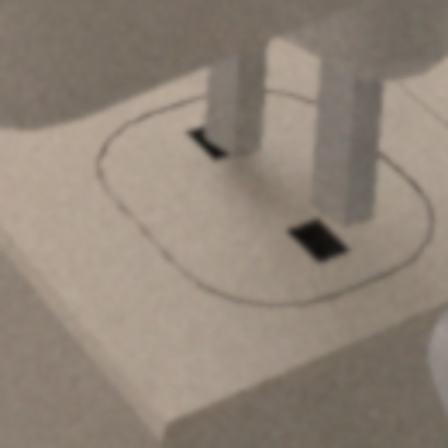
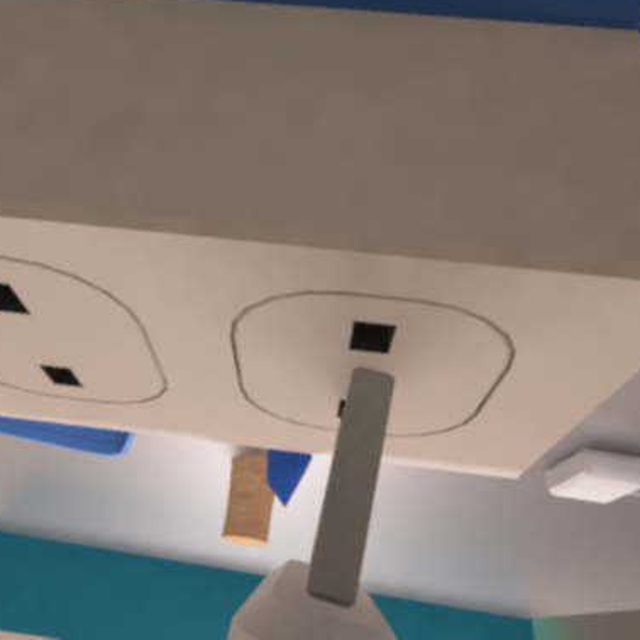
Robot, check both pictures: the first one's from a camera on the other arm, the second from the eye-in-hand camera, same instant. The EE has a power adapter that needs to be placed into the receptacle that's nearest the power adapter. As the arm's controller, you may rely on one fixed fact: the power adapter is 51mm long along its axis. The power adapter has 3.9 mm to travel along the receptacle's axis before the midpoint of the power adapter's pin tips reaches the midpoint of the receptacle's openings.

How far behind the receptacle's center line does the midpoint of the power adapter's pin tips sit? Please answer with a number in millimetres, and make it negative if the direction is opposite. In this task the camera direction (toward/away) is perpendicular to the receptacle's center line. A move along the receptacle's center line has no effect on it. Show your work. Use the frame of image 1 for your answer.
Image 1: tip at (285, 180), receptacle at (265, 189)
Image 2: tip at (363, 396), receptacle at (362, 378)
Let g be the gap along the axis, d the offset away from image 1's camera, and s the offset to the right in image 1
s ≈ 2.3 mm
In image 1 it looks 1.1 mm out along the axis: 0.8 g + 0.6 d = 1.1
In image 2 it looks 0.3 mm across the axis (right is positive): -0.64 d - 0.77 s = 0.3
Solving: g = 3.8 mm, d = -3.2 mm
Answer: -3.2
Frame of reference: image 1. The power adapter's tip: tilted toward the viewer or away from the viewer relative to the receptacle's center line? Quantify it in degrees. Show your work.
If it were straight, the power adapter would be seen about 53° from end-on
It's seen about 67° from end-on
Its rear end leans 67 - 53 = 14° away from the viewer, so its tip points toward the viewer
Answer: Toward, 14 degrees
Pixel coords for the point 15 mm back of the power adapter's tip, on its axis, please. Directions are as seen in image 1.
(292, 55)
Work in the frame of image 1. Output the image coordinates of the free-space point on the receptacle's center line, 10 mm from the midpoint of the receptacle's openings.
(269, 118)
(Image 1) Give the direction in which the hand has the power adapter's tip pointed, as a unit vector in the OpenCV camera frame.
[-0.08, 0.95, 0.29]
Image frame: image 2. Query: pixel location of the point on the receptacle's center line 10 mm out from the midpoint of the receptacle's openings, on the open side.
(358, 461)
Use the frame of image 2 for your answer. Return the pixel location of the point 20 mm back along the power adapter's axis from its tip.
(323, 596)
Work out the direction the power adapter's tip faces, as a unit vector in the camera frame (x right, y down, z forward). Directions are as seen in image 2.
[0.25, -0.86, 0.44]
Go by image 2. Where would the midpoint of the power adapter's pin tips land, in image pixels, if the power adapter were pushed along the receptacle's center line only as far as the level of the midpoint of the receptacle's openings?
(365, 365)
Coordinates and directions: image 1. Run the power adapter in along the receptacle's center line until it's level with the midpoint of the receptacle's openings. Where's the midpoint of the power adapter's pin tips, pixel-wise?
(283, 207)
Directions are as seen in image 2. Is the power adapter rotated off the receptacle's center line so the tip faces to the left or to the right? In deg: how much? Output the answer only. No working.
Right, 9 degrees
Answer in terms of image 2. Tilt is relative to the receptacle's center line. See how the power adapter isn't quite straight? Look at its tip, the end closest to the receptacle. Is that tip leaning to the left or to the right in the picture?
Right
